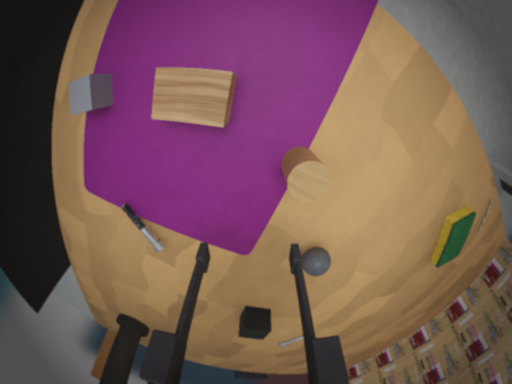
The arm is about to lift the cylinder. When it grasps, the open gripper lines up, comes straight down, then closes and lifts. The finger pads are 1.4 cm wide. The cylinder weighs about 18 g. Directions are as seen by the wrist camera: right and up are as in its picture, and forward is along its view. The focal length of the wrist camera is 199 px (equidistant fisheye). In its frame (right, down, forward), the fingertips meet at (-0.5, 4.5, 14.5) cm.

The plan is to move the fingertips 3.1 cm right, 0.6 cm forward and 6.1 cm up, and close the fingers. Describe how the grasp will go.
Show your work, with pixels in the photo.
Open fingertips: (250, 170) and (327, 171)
Their height above the table: 2.0 cm
Way in: clear.
The fingers overlap it by 1.8 cm from their tips.
Width at the pads: 3.1 cm
Once gripped, the pads press on it head-on.
Weight: about 18 g
Center of mass: (304, 172), 0.1 cm horizontally from the middle of where it's gripped
The pads can hold that.
Answer: It's held firmly, and lifts cleanly.

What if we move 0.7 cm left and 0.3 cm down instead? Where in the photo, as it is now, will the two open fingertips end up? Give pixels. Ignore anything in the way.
(200, 253) and (280, 255)

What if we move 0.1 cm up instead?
(209, 248) and (289, 249)
